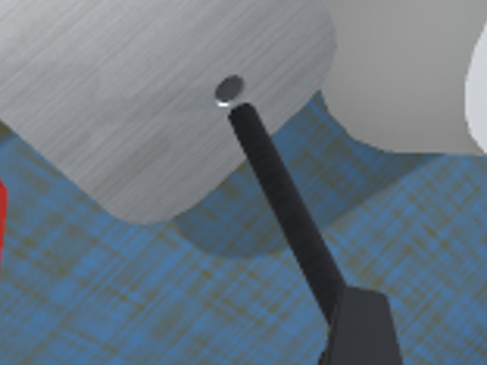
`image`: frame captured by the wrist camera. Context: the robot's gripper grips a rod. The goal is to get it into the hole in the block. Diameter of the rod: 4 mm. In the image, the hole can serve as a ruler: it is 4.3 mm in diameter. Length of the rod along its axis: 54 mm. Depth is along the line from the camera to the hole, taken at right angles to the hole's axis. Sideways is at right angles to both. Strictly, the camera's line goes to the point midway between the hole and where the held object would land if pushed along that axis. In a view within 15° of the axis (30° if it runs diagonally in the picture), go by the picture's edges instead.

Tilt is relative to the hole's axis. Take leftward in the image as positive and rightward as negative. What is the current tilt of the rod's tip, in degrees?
-11°

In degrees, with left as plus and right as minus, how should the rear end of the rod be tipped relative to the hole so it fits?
-11°

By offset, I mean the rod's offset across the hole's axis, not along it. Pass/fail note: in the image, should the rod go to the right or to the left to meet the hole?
To the right

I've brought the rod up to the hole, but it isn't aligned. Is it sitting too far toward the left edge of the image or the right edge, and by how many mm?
The left edge, 1.1 mm
